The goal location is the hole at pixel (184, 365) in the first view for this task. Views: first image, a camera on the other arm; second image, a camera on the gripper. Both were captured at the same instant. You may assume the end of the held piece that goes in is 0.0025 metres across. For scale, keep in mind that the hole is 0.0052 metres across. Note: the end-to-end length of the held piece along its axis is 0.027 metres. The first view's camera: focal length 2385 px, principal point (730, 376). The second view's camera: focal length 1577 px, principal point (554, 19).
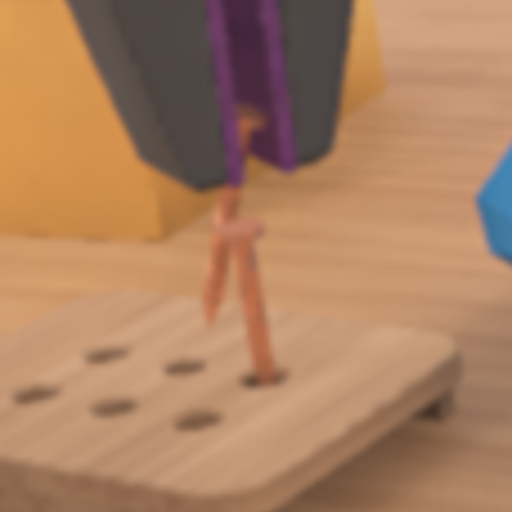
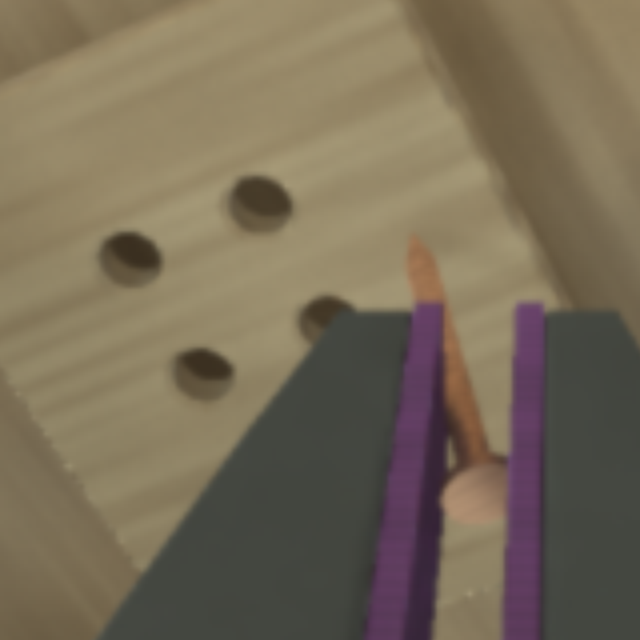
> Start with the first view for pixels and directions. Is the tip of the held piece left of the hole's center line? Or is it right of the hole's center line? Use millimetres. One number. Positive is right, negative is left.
3.4

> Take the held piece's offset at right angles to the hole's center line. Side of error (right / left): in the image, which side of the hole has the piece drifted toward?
Right

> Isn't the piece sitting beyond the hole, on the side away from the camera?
Yes

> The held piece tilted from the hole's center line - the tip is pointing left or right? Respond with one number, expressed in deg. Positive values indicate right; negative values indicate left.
-18

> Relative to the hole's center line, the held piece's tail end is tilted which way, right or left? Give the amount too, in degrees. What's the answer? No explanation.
18° right
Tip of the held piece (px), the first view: (208, 327)
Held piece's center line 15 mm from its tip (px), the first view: (227, 211)
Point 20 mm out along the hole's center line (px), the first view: (154, 201)
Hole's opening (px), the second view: (328, 327)
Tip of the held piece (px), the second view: (412, 235)
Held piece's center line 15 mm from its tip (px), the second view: (447, 364)
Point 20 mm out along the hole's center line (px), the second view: (284, 482)
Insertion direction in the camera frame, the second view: [0.02, -0.36, 0.93]
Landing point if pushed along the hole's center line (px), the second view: (412, 234)
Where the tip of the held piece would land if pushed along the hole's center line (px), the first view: (208, 328)

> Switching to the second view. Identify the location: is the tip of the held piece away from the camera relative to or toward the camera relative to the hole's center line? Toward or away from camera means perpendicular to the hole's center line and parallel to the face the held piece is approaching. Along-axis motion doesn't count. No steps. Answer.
Toward

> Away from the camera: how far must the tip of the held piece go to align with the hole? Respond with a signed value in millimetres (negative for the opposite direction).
10.2

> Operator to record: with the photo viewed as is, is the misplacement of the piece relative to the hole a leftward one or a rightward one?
Rightward

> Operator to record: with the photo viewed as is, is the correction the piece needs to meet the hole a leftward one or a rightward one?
Leftward
